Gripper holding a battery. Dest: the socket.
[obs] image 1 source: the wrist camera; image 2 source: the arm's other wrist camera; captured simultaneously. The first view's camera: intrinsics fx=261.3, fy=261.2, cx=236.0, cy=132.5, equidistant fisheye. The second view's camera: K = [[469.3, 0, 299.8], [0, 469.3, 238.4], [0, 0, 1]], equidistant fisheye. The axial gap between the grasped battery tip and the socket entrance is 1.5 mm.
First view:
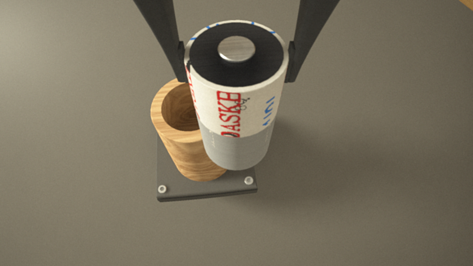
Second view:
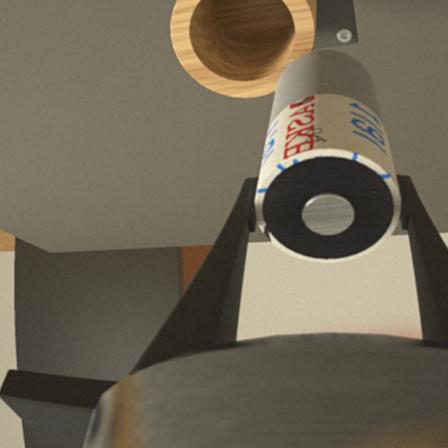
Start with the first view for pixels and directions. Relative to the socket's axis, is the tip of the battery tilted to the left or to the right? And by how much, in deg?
0.0 degrees

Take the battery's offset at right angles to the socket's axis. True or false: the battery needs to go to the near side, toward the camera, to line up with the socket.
False

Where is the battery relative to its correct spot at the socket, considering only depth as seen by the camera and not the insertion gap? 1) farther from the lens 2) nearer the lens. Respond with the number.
2

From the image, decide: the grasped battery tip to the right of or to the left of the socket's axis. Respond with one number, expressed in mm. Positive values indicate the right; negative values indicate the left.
21.4

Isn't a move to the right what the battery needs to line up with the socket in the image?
No

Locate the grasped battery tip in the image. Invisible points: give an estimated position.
(236, 140)

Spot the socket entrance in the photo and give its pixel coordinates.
(190, 105)

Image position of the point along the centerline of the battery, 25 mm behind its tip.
(236, 113)

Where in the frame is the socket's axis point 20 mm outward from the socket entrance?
(184, 82)

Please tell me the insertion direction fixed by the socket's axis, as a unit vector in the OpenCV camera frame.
[0.00, 0.48, 0.88]

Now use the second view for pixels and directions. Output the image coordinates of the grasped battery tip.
(325, 95)

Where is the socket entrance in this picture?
(241, 33)

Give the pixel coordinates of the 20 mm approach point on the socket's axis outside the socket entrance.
(231, 54)

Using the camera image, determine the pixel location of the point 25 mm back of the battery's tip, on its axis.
(326, 132)

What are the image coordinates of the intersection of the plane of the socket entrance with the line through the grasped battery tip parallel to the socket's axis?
(325, 94)

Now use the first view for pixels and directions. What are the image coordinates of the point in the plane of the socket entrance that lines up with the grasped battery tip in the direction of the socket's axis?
(236, 141)
